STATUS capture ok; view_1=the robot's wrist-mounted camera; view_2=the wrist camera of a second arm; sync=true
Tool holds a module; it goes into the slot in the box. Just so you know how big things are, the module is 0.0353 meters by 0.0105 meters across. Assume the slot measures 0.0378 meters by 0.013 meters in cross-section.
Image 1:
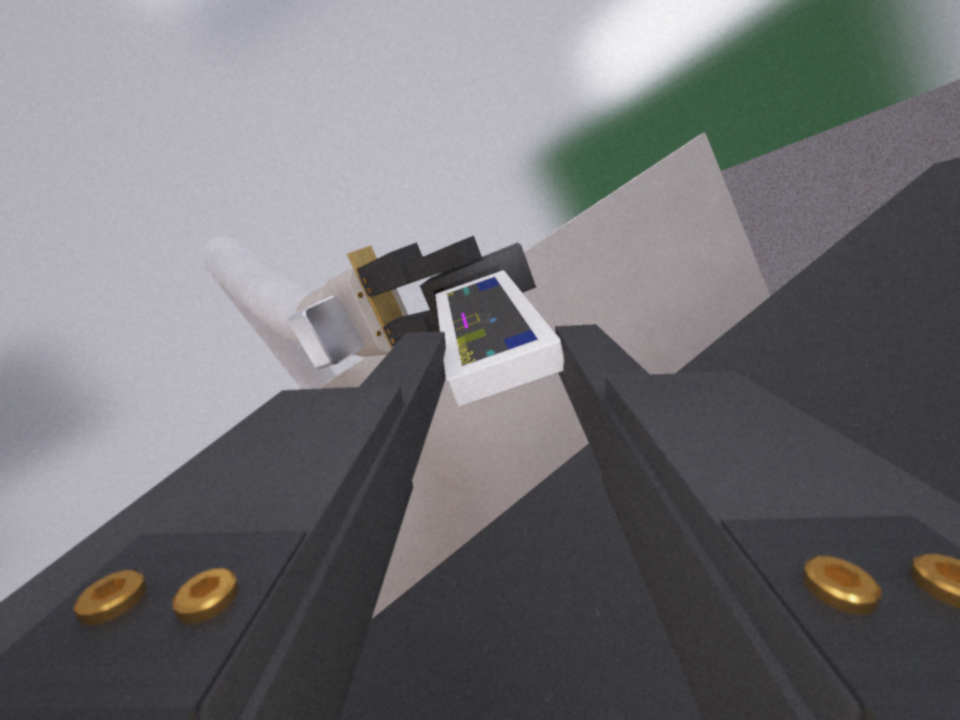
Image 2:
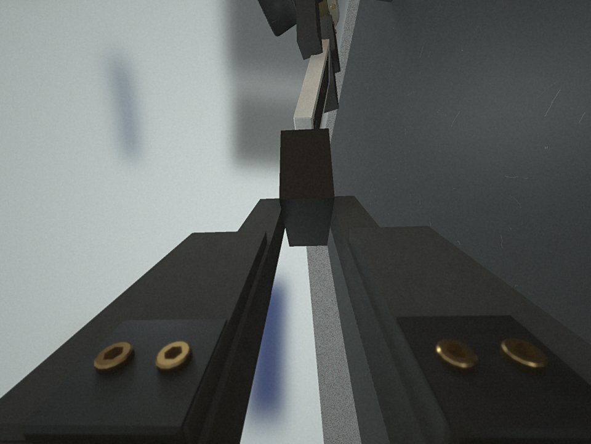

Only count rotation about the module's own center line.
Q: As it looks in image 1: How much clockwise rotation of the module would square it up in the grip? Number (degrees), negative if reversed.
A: 14.3
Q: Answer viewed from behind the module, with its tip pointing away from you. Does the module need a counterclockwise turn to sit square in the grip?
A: no
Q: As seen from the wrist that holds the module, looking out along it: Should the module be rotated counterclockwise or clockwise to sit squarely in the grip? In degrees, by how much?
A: clockwise, 14.3 deg
